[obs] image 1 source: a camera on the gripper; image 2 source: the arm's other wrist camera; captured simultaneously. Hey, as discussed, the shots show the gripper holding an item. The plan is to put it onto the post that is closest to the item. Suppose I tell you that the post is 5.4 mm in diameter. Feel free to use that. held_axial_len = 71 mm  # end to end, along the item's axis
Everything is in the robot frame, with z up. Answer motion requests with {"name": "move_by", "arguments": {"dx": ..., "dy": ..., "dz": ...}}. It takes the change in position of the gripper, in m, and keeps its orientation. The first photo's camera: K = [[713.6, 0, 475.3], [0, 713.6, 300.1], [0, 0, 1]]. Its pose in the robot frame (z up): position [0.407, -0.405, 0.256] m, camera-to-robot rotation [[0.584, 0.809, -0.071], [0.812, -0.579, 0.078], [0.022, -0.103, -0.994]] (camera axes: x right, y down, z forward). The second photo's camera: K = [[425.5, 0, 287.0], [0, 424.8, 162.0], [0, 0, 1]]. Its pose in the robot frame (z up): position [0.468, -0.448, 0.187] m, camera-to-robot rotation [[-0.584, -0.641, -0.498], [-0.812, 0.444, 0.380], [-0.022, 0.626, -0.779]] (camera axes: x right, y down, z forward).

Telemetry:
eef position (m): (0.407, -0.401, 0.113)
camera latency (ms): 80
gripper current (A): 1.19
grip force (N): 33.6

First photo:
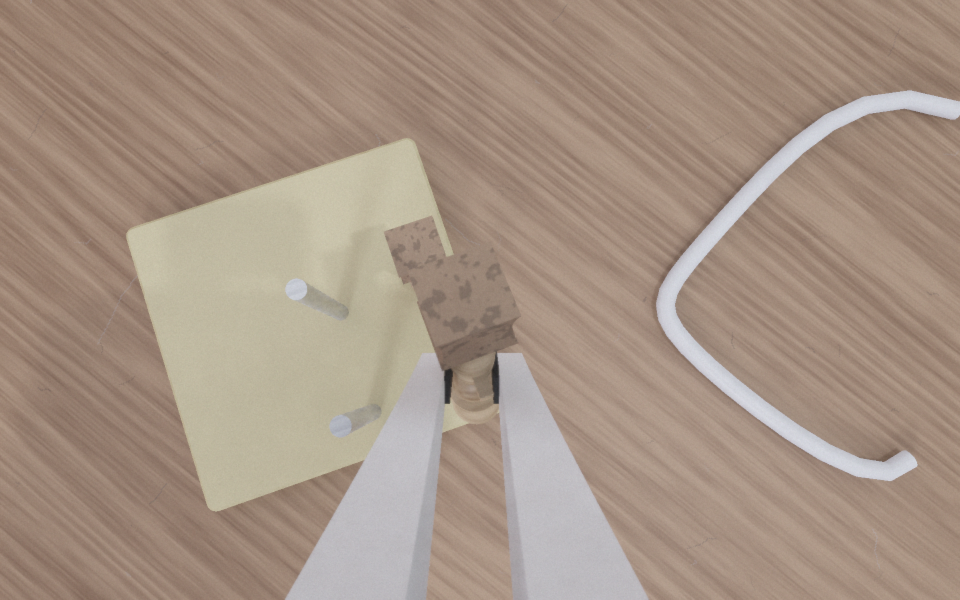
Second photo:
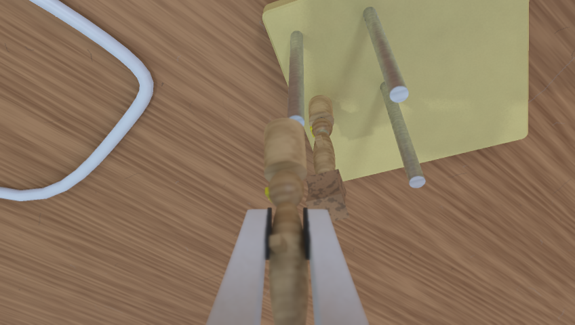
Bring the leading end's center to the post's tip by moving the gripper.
{"name": "move_by", "arguments": {"dx": -0.005, "dy": 0.000, "dz": -0.010}}
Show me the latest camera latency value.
80 ms
